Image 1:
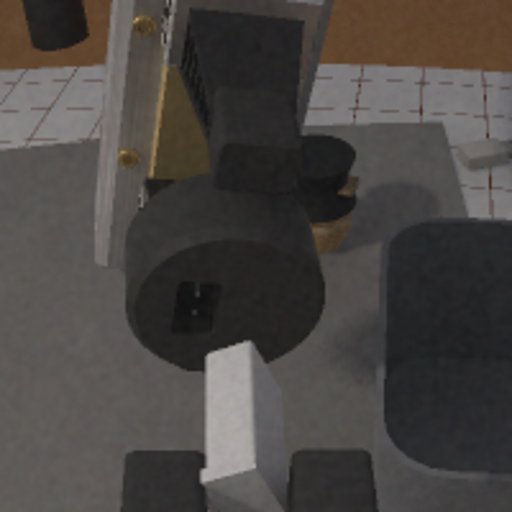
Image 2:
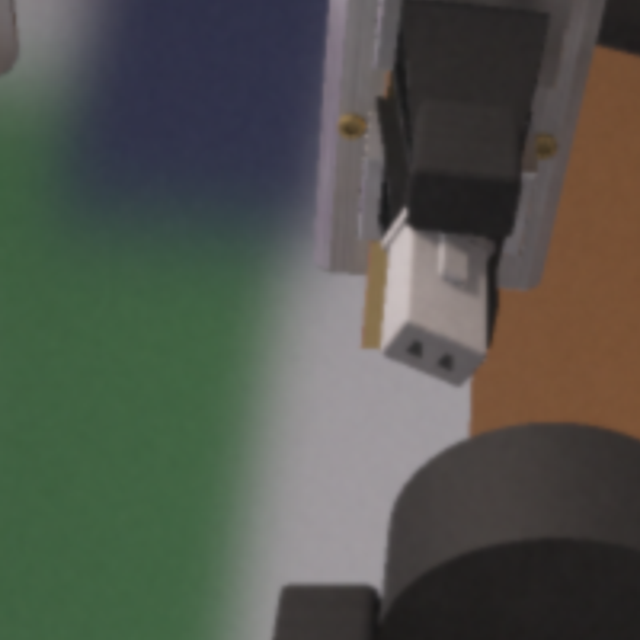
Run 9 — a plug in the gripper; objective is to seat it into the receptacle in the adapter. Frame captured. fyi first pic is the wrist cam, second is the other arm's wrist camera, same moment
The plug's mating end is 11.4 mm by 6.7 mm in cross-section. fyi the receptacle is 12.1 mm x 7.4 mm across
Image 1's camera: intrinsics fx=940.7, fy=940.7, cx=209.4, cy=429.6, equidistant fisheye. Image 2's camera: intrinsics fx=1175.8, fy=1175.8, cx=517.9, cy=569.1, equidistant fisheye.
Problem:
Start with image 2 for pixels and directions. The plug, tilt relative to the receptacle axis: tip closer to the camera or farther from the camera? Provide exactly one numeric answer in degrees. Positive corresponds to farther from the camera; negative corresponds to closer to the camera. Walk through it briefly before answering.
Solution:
Tip at (433, 356)
20 mm back along its center line: (438, 251)
If it were straight, that would be at (441, 260)
The difference has a component of 9.7 px closer to the camera
At about 6.19 px/mm, that's 9.7 / 6.19 = 1.6 mm
Its back end leans asin(1.6 / 20) = 5° that way, so its tip points farther from the camera
Answer: 5
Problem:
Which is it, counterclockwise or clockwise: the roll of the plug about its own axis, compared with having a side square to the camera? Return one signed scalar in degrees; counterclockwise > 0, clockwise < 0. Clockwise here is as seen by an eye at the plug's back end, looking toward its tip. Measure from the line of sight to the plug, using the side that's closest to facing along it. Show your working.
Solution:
Across its tip, its midline runs from (391, 338) to (474, 373)
Square to the camera, that would run from (386, 354) to (481, 357)
So it's rolled about 28° counterclockwise
Answer: 28
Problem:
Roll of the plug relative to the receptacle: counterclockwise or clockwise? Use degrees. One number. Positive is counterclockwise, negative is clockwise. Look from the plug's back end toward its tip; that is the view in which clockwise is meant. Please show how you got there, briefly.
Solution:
Across its tip, its midline runs from (391, 338) to (474, 373)
Matched to the receptacle, that would run from (386, 357) to (481, 355)
So it's rolled about 33° counterclockwise
Answer: 33
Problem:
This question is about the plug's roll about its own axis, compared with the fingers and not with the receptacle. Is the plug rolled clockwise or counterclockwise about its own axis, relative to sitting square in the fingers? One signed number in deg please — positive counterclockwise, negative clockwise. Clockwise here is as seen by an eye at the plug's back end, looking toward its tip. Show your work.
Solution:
Across its tip, its midline runs from (391, 338) to (474, 373)
Square in the fingers, that would run from (386, 351) to (481, 360)
So it's rolled about 24° counterclockwise
Answer: 24
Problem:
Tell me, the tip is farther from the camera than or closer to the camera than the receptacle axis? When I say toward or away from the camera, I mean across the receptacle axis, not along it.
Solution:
farther
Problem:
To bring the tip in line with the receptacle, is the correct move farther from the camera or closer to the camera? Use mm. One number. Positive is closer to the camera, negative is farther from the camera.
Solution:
3.6
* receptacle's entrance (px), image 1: (196, 309)
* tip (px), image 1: (244, 373)
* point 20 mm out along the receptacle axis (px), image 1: (204, 401)
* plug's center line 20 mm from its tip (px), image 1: (248, 490)
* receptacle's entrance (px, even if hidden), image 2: (552, 497)
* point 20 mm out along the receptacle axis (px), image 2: (548, 370)
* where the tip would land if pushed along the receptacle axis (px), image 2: (420, 518)
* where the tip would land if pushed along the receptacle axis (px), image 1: (228, 248)
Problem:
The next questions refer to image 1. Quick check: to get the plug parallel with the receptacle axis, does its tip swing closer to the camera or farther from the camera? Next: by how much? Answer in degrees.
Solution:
closer, 2°
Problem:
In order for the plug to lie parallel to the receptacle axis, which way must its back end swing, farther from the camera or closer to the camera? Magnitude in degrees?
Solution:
farther, 2°
